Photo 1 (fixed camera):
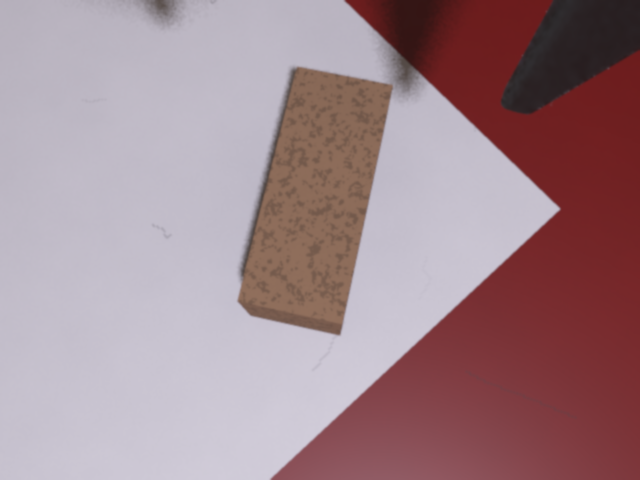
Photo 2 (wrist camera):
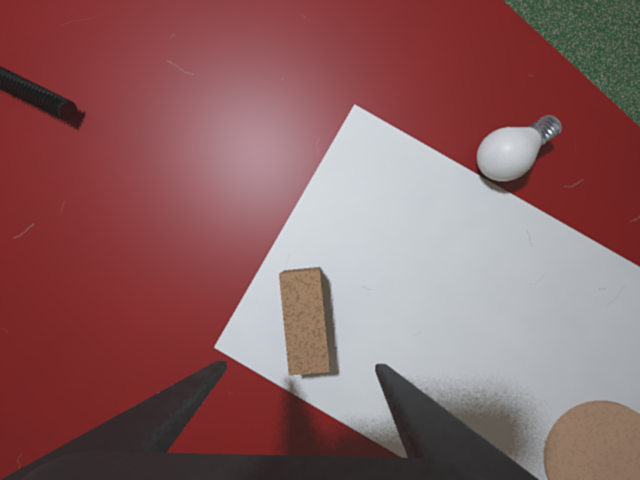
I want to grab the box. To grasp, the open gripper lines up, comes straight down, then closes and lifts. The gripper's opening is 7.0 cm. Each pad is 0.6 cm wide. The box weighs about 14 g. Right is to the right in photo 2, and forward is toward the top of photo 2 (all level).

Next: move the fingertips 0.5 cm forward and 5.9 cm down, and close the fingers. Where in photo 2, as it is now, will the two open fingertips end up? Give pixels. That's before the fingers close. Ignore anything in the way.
(254, 323) and (361, 325)

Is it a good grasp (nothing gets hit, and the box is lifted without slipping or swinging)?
No.

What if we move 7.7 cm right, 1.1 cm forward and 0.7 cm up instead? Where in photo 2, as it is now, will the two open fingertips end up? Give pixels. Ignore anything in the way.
(393, 347) and (549, 349)

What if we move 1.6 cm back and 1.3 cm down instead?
(234, 386) and (370, 388)

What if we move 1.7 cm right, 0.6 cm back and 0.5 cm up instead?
(261, 382) and (414, 385)

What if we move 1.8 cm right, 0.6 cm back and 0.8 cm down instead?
(267, 372) and (408, 374)
